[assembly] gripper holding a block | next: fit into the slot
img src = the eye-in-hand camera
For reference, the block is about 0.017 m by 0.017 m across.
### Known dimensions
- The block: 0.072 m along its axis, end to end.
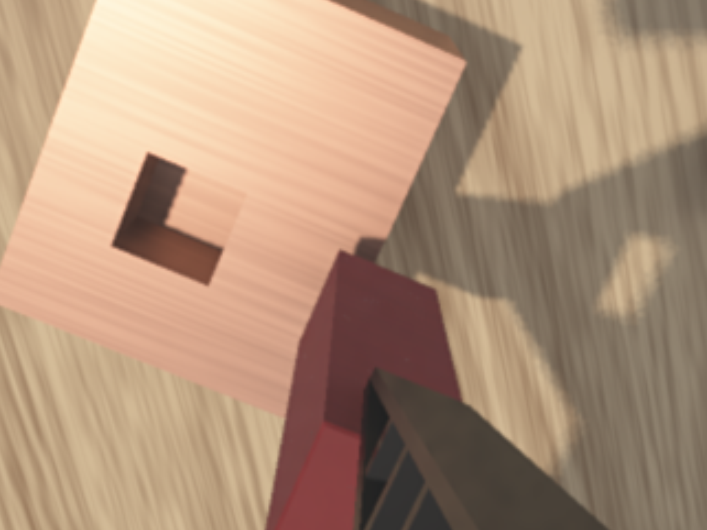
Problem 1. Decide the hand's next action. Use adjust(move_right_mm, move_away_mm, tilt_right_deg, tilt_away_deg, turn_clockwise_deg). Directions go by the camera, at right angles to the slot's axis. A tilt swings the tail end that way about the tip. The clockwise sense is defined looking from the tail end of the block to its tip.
adjust(-34.5, -2.1, 0, 2, 0)
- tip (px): (367, 314)
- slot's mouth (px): (178, 220)
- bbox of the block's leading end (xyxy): [298, 248, 436, 379]
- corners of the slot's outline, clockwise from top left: (147, 151), (247, 193), (208, 286), (110, 246)
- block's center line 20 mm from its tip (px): (367, 355)
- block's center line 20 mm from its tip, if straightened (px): (365, 359)
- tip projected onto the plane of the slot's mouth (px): (368, 295)
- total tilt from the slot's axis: 2°
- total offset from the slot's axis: 35 mm
